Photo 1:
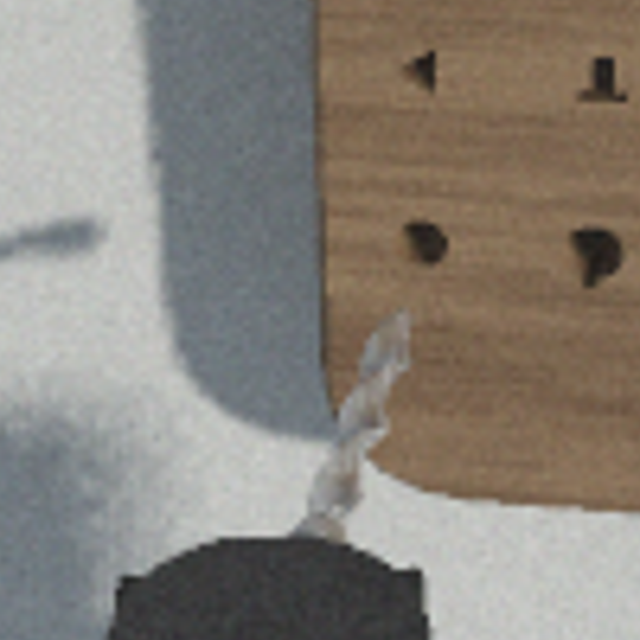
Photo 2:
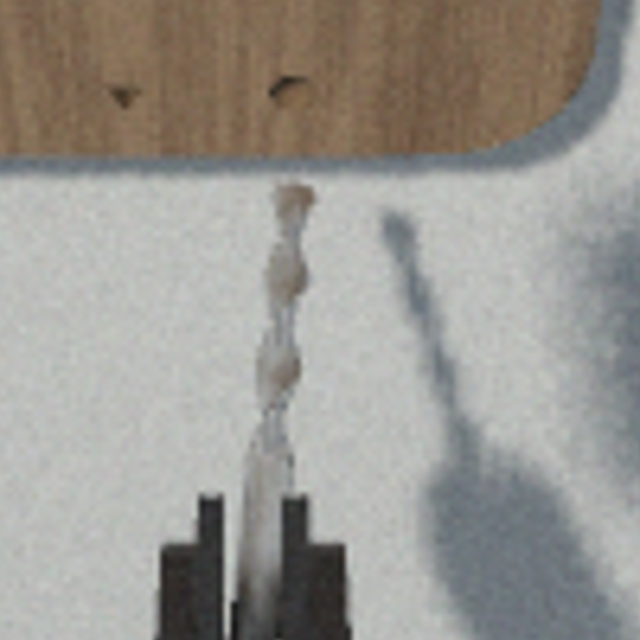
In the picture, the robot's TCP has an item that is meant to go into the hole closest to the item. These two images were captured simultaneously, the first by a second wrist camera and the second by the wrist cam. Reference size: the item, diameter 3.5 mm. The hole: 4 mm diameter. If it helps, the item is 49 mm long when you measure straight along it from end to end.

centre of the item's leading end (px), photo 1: [399, 326]
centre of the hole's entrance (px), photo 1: [421, 244]
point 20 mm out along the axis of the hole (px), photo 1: [383, 397]
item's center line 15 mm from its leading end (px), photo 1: [359, 435]
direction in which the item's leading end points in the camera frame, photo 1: [0.22, -0.59, 0.77]
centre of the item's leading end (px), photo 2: [296, 189]
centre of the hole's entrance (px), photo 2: [294, 93]
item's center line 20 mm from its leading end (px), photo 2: [277, 387]
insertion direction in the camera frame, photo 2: [0.00, -0.71, 0.71]
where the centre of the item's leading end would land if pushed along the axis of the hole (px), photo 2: [294, 94]
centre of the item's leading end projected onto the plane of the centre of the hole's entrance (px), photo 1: [419, 244]
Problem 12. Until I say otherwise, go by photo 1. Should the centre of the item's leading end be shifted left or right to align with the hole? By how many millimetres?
right, 0.1 mm
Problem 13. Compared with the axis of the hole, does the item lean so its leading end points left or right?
right
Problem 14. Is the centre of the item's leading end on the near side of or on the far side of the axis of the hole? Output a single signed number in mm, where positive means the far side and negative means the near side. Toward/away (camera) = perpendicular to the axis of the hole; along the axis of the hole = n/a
0.0
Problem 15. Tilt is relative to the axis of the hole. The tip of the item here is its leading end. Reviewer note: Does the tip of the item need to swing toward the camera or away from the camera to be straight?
The tip needs to swing 4° toward the camera.
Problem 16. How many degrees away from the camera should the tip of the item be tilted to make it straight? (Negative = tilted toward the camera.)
-4°
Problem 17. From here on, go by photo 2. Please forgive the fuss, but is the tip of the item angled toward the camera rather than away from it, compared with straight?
Yes
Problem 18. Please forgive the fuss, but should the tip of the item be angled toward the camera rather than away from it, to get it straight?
No
